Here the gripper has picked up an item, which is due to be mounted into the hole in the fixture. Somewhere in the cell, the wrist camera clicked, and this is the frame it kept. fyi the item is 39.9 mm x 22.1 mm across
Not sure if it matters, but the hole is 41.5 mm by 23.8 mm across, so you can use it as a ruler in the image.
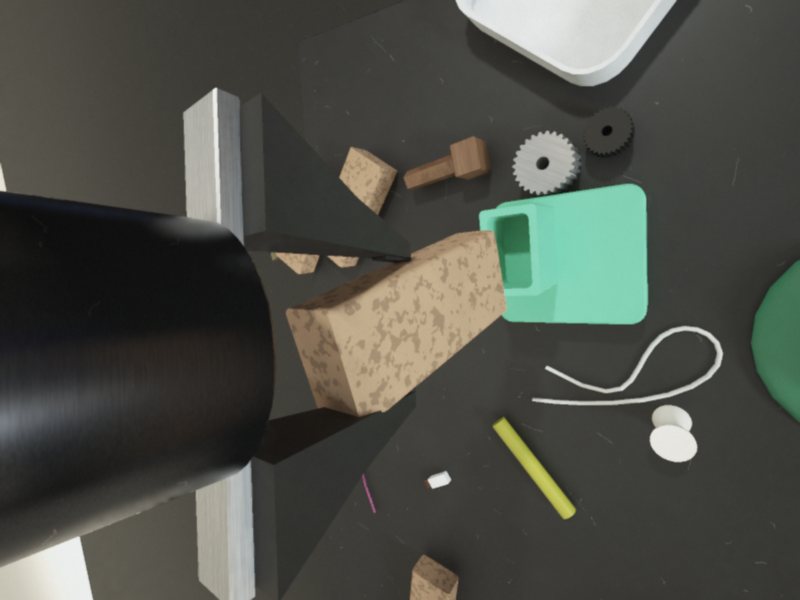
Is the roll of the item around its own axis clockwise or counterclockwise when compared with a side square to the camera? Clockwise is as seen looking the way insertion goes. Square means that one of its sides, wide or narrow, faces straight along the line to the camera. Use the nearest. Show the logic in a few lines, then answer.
Across its tip, its midline runs from (472, 231) to (486, 311)
Square to the camera, that would run from (457, 237) to (502, 308)
So it's rolled about 26° clockwise
So: clockwise
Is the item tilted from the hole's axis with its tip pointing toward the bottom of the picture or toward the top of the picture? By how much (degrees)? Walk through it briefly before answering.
Tip at (479, 272)
50 mm back along its center line: (414, 313)
If it were straight, that would be at (427, 288)
The difference has a component of 21.3 px toward the bottom of the picture
At about 2.65 px/mm, that's 21.3 / 2.65 = 8.0 mm
Its rear end leans asin(8.0 / 50) = 9° that way, so its tip points toward the top of the picture
So: 9° up
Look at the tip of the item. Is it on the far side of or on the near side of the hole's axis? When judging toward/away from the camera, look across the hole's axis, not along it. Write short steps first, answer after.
Tip at (479, 272), hole at (509, 252)
Gap along the axis ≈ 43.6 mm
Pushed straight in, it lands at (508, 264)
Its miss has a component of 3.1 px to the far side
Scale that way ≈ 1.75 px/mm
Offset = 3.1 / 1.75 = 1.8 mm
So: far side
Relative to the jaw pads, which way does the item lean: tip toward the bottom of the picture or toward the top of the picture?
up
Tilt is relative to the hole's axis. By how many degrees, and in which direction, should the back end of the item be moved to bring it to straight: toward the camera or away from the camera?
11°, toward the camera
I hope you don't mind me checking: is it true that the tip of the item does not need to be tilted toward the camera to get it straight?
Yes
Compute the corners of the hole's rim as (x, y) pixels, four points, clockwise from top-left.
(486, 217), (528, 212), (532, 288), (491, 289)
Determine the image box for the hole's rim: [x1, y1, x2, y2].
[486, 212, 532, 289]
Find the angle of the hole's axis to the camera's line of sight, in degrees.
18
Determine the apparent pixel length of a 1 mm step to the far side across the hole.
1.8
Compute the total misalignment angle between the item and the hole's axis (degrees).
14
